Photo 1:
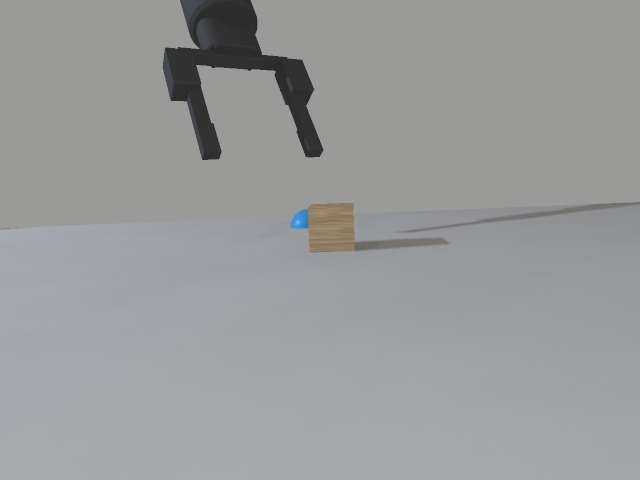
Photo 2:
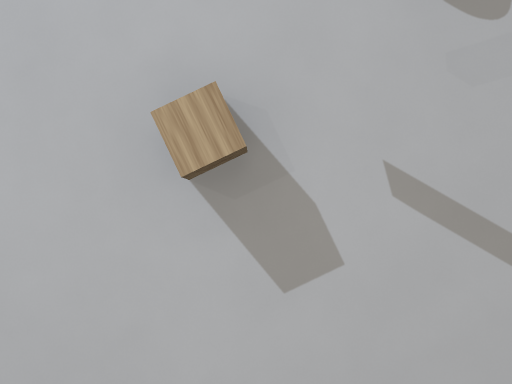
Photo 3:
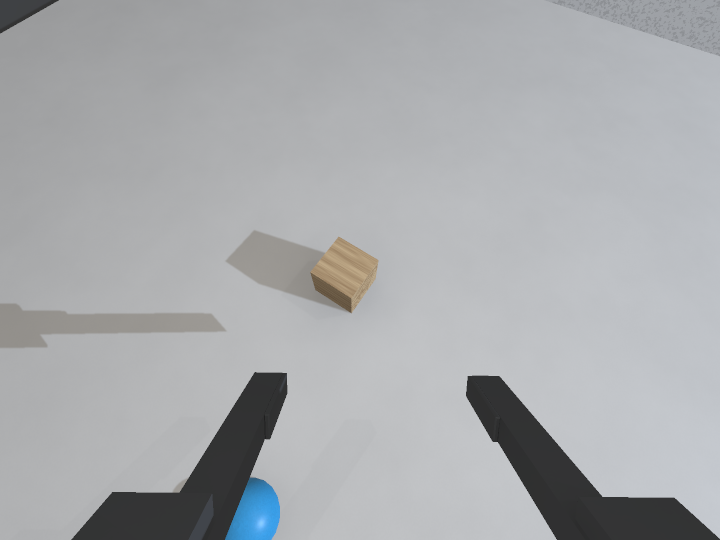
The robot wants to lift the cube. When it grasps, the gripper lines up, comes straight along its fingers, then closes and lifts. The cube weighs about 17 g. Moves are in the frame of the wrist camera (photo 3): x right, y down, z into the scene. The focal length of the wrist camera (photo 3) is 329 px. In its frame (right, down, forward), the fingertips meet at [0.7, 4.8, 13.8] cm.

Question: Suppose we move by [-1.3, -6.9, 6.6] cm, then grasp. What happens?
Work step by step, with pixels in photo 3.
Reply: Open fingertips: [290, 234] and [411, 236]
Their height above the table: 3.7 cm
Way in: clear.
Between the pads: nothing. They close 0.5 cm short of it.
Answer: The fingers miss it, and close on air.
